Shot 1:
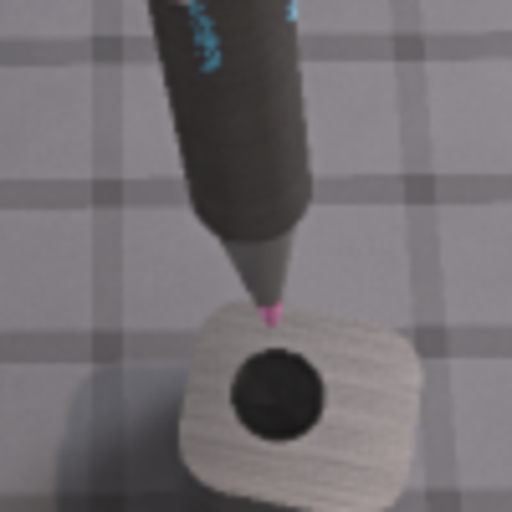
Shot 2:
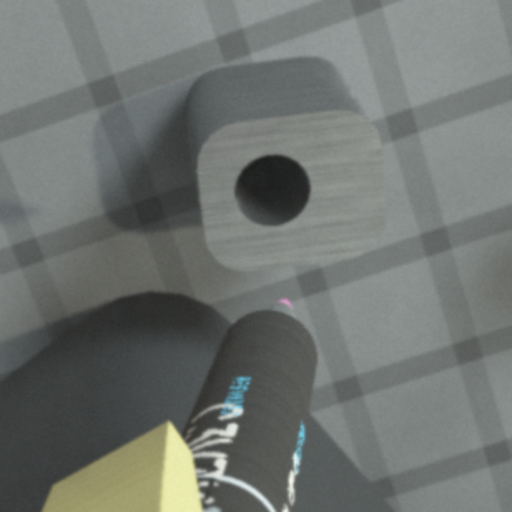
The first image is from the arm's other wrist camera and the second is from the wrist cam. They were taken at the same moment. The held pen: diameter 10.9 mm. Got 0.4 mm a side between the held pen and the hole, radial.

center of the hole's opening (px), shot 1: (278, 394)
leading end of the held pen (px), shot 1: (272, 323)
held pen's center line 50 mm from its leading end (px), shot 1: (223, 20)
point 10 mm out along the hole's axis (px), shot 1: (283, 376)
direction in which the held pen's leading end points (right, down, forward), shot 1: [0.13, 0.56, 0.82]
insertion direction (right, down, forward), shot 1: [0.00, 0.37, 0.93]
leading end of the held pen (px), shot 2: (284, 302)
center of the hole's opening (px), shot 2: (272, 190)
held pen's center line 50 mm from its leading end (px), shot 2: (246, 429)
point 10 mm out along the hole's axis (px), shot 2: (280, 213)
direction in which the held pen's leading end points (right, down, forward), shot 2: [0.18, -0.23, 0.96]
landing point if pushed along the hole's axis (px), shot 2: (255, 203)
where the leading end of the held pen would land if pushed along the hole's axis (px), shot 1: (252, 404)
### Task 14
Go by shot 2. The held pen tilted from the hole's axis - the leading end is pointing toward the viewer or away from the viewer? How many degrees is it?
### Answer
away, 13°
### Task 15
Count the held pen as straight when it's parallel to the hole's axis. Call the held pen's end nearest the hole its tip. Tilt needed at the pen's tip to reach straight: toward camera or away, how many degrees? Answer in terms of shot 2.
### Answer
Toward, 13°
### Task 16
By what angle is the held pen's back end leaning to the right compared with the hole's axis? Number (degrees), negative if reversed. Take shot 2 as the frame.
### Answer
-8
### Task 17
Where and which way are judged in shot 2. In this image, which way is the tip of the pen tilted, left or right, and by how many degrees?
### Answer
Right, 8 degrees
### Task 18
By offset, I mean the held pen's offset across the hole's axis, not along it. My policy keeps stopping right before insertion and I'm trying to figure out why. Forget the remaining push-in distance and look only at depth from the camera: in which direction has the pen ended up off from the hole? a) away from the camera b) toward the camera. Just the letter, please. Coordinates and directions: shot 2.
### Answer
a
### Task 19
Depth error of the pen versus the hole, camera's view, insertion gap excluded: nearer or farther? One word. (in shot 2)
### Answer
farther
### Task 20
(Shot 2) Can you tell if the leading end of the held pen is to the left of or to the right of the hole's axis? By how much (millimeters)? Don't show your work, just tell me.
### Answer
left, 3 mm
